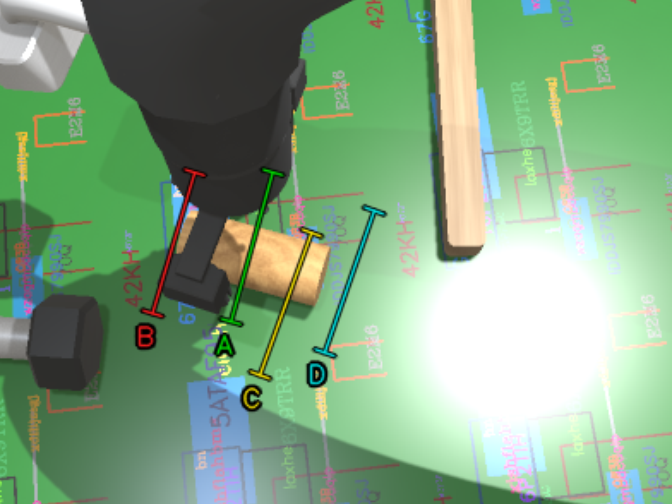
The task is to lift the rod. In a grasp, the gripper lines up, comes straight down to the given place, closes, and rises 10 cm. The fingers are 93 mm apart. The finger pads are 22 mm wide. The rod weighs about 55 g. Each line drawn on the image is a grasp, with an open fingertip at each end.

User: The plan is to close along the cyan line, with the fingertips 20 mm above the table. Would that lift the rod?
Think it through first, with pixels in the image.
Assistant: Open fingertips: (324, 352) and (374, 210)
Way in: clear.
Between the pads: nothing. They close 4 mm to the side of it.
Answer: No
